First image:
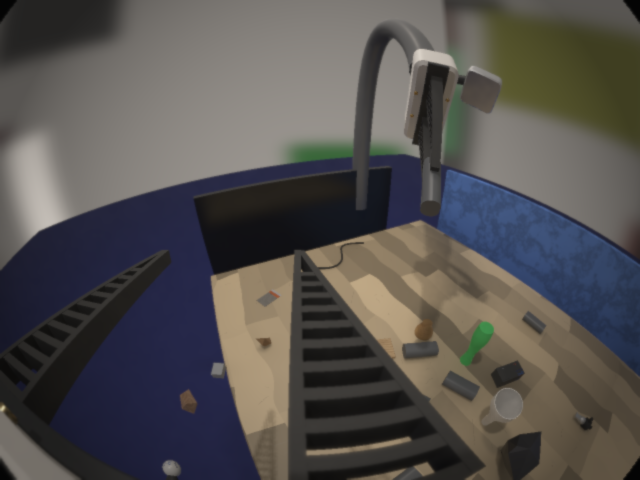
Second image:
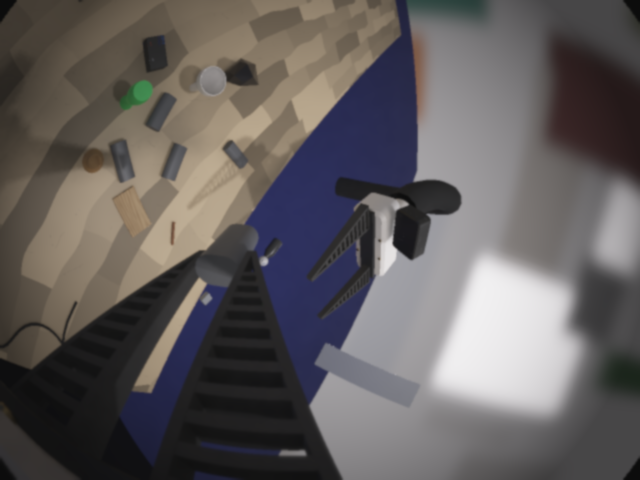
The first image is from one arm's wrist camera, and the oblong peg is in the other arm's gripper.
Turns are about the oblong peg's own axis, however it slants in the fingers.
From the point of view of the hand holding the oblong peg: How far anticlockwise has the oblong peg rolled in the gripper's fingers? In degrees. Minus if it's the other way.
-7

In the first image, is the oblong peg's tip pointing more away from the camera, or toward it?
toward
